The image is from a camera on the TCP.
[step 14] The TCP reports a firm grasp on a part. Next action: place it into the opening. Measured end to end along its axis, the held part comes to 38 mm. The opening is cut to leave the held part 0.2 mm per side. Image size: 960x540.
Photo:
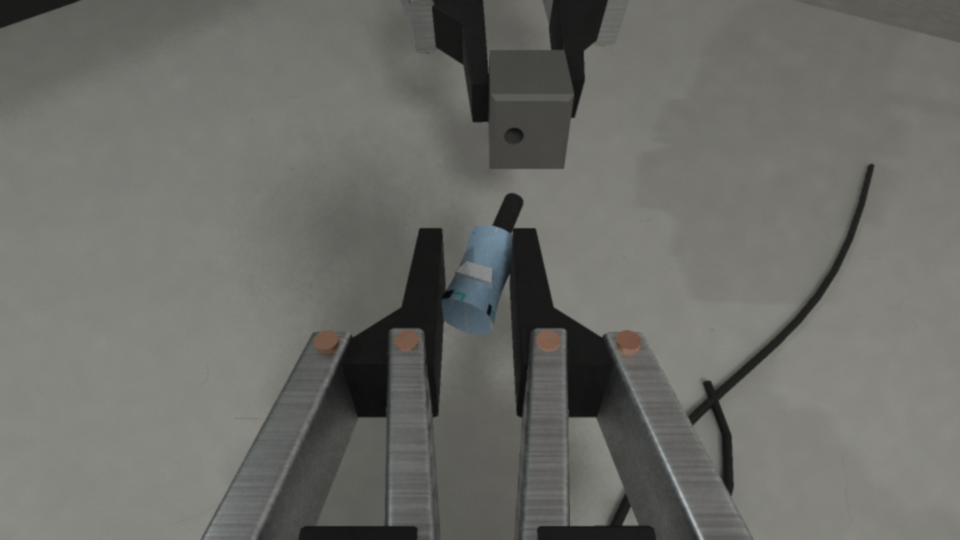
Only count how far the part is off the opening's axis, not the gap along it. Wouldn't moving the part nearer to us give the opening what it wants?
Yes
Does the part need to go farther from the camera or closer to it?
Closer to the camera, by 2.6 mm.
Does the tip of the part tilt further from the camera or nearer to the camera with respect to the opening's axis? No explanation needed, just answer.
nearer
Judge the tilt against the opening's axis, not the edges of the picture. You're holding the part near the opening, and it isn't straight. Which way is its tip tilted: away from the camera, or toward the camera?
toward
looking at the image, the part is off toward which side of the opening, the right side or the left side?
the left side
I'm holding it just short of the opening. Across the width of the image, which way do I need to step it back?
To the right.
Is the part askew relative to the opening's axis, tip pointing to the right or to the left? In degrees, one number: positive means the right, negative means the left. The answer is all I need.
20.7
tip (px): [514, 199]
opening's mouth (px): [513, 136]
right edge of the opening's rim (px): [523, 135]
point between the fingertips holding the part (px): [477, 258]
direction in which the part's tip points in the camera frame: [0.34, -0.78, 0.53]
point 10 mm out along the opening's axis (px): [515, 156]
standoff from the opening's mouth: 26.1 mm
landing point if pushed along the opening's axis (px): [510, 143]
